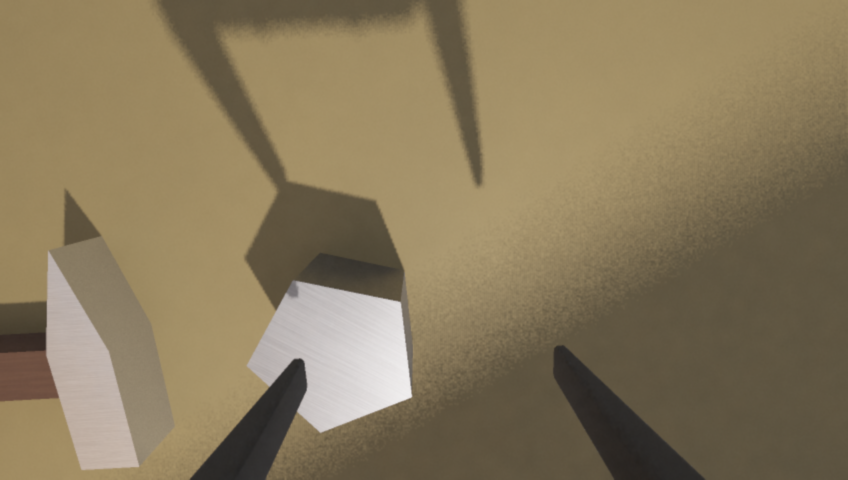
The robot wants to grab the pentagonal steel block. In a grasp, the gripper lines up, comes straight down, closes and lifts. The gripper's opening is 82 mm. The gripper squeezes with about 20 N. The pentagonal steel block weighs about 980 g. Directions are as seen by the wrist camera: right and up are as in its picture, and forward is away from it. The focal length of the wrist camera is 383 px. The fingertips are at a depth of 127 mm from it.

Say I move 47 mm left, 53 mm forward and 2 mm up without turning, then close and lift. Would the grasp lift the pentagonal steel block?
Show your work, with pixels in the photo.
Open fingertips: [240, 329] and [415, 320]
Their height above the table: 14 mm
Way in: clear.
The fingers overlap it by 27 mm from their tips.
Width at the pads: 64 mm
Once gripped, the pads press on it head-on.
Weight: about 980 g
Center of mass: [344, 333], 3 mm horizontally from the middle of where it's gripped
The pads can hold that.
Answer: Yes.

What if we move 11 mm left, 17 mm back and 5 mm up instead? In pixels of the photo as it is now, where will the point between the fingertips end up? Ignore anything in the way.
[394, 370]
